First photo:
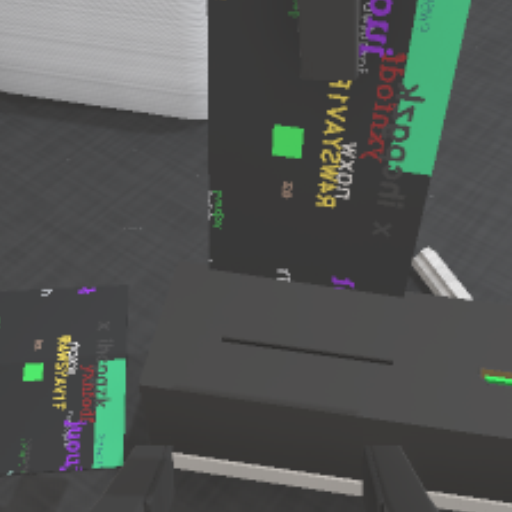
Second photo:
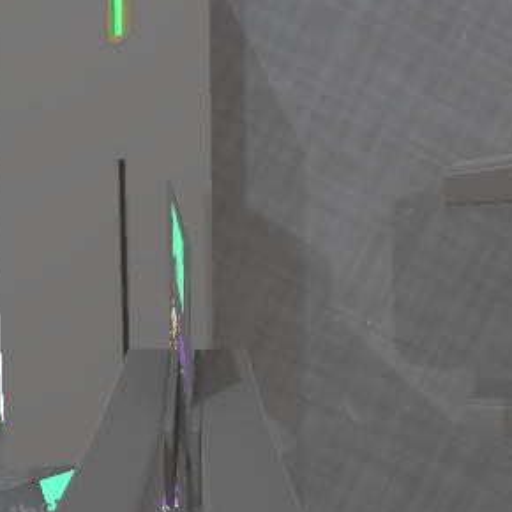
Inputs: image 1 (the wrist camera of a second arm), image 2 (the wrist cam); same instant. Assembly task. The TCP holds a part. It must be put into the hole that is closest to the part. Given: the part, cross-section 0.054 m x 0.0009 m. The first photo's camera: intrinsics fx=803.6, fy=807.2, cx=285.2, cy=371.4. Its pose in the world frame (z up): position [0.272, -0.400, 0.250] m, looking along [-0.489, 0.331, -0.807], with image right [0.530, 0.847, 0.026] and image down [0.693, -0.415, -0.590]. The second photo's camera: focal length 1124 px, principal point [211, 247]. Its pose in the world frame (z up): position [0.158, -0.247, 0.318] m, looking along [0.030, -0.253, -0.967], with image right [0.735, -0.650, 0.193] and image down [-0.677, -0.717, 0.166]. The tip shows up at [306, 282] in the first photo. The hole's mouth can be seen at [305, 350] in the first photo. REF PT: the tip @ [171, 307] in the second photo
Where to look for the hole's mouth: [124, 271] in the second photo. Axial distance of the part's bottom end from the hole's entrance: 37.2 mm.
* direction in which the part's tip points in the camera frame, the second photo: [-0.06, -0.15, 0.99]
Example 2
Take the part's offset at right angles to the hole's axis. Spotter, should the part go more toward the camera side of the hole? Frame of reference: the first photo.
No
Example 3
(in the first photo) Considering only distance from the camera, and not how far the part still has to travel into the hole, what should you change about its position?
Move it farther from the camera
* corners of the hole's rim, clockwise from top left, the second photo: [119, 164], [125, 164], [130, 375], [124, 375]
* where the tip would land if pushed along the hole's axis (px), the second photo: [147, 274]
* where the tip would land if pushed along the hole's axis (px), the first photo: [300, 364]
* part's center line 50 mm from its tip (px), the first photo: [323, 115]
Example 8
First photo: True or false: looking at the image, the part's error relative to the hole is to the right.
False
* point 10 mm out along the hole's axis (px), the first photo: [307, 330]
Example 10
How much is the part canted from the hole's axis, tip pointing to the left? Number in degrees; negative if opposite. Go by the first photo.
2
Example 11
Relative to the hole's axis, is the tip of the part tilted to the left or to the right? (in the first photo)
left
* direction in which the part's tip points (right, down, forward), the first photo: [-0.06, 0.68, 0.73]
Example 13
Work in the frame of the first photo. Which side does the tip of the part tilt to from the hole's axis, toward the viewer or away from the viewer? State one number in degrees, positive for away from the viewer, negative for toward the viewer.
-7
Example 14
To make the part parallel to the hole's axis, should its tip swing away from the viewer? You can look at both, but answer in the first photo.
yes
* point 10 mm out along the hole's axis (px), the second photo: [129, 279]
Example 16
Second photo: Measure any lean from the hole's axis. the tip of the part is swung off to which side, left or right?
right
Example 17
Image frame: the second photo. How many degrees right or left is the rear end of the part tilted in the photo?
7° left.
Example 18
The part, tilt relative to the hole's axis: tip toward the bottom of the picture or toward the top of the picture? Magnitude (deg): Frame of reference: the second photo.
down, 1 deg
